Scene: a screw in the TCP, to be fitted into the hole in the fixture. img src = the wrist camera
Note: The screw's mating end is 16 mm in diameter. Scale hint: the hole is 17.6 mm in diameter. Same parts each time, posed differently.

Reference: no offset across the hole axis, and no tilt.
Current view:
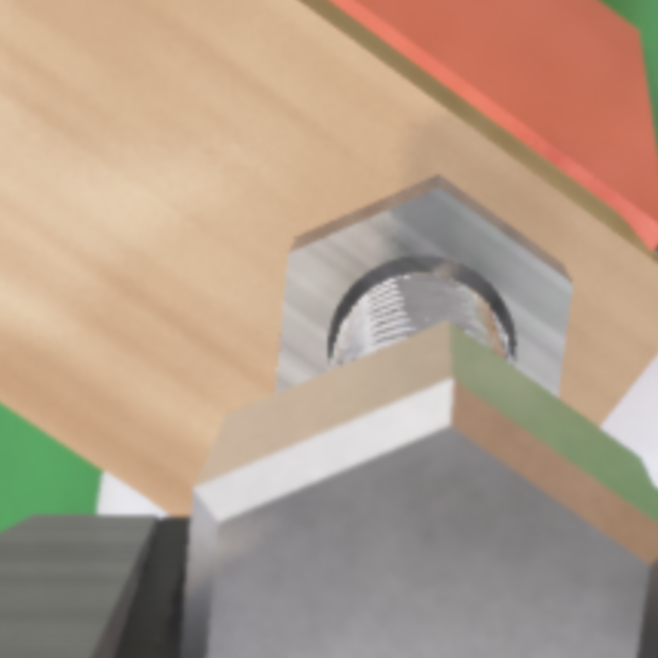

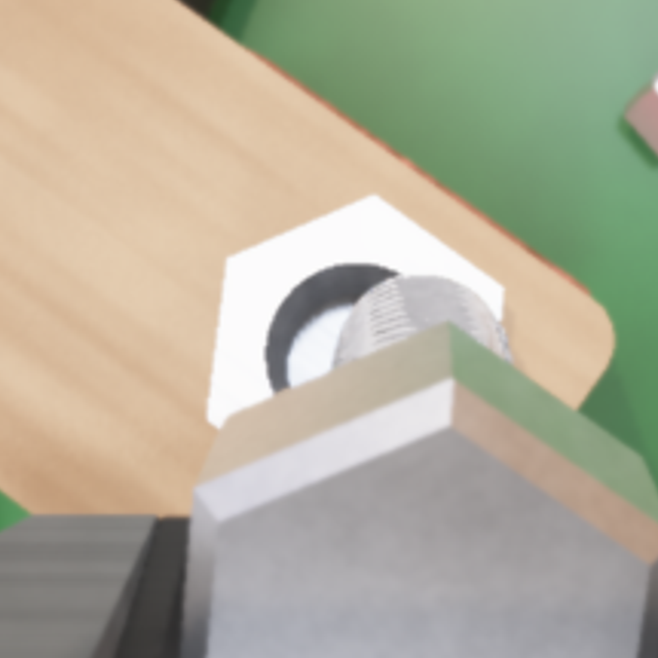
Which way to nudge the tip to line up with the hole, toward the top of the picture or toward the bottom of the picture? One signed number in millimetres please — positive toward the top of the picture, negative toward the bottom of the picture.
0.3
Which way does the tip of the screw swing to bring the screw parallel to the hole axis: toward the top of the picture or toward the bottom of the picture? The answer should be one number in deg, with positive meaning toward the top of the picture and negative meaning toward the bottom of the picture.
-19.9

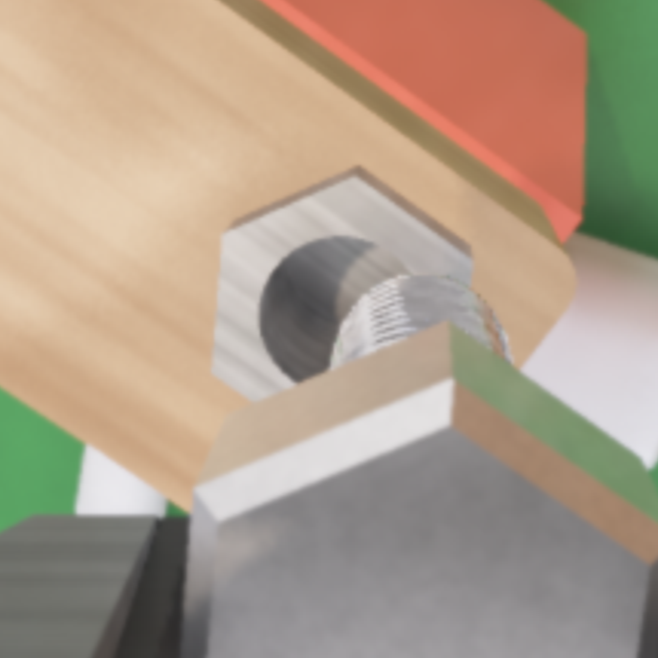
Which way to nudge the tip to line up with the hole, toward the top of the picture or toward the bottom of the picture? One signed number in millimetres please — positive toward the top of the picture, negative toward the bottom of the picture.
-1.5
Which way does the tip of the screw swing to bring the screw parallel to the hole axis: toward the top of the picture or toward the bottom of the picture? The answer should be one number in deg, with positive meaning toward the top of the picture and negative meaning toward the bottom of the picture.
0.0

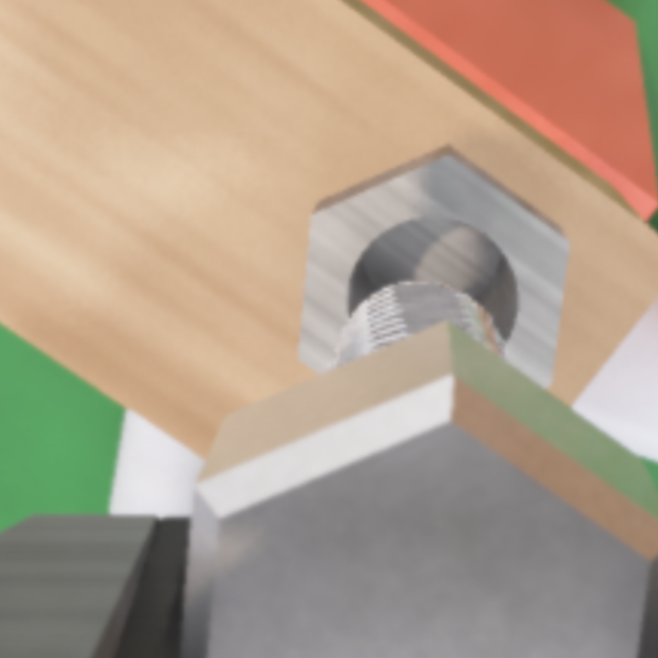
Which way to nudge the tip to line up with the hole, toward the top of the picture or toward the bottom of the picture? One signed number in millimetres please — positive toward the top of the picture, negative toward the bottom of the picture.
2.0
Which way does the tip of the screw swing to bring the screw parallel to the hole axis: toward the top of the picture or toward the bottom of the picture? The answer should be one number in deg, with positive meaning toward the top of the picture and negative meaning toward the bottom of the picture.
1.0

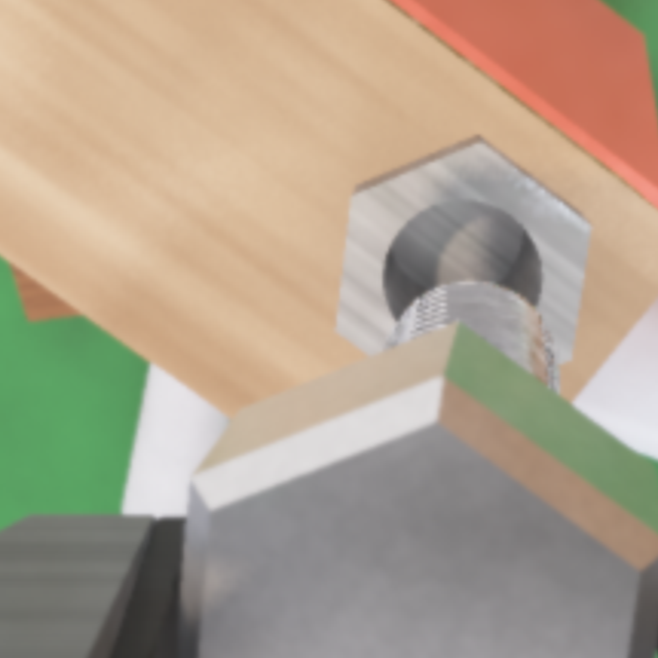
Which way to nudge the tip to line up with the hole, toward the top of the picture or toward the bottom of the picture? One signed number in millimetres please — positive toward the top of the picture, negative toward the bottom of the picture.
2.3
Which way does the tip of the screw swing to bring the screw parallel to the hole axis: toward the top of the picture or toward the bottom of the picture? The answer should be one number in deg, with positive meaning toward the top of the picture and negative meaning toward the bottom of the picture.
0.0

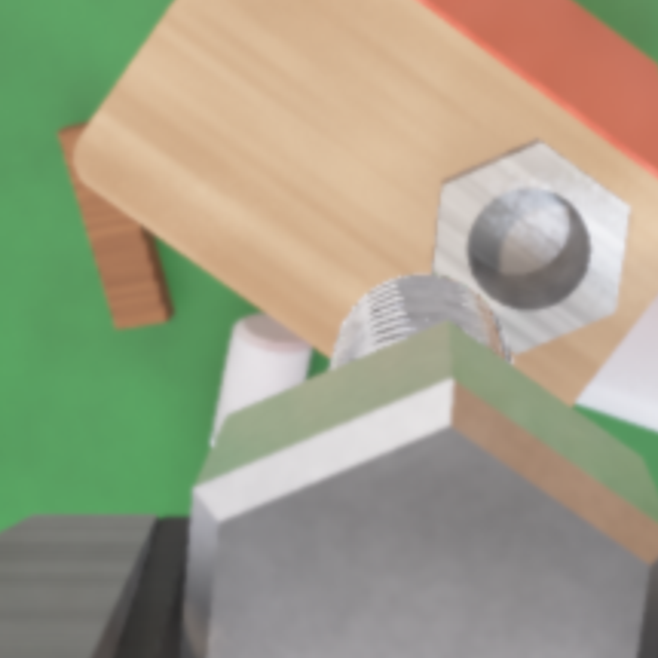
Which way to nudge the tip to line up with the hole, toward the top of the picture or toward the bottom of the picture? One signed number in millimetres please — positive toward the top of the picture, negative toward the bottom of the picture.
-0.9
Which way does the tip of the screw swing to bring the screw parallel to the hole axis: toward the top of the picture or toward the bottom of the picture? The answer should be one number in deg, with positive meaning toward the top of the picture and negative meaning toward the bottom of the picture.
-2.8

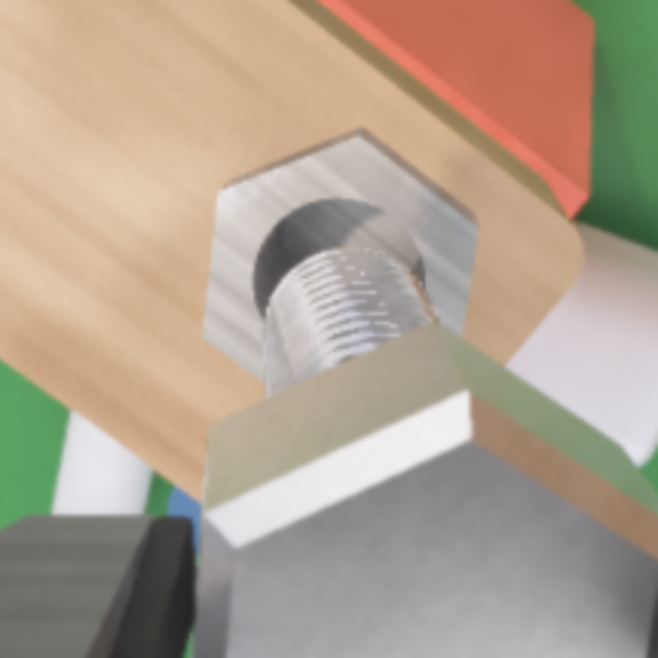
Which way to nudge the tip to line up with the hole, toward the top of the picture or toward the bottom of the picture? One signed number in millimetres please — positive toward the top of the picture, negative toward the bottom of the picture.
0.8
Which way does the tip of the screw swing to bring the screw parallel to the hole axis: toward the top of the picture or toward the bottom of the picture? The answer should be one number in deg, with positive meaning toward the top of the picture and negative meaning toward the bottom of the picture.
-3.3

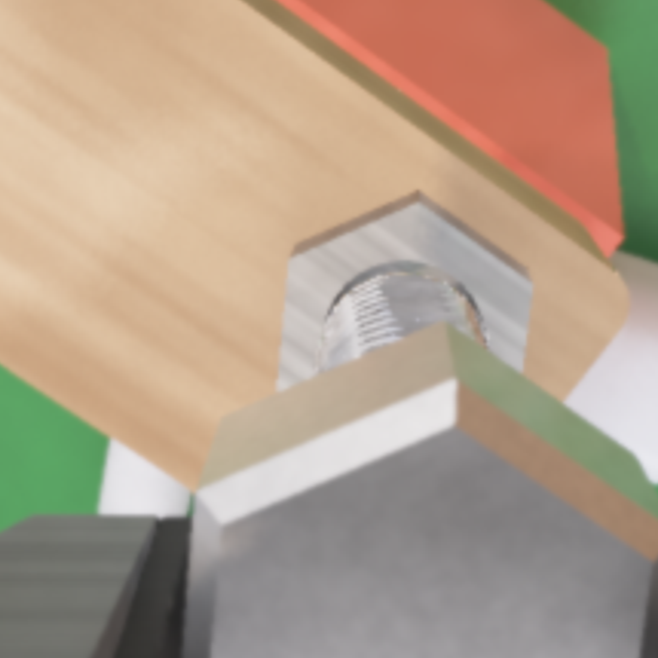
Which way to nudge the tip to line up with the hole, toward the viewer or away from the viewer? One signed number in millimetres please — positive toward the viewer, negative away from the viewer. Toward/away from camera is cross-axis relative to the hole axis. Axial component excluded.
-4.8
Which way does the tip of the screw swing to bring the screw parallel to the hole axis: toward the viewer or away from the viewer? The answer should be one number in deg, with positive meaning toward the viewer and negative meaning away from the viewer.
0.0
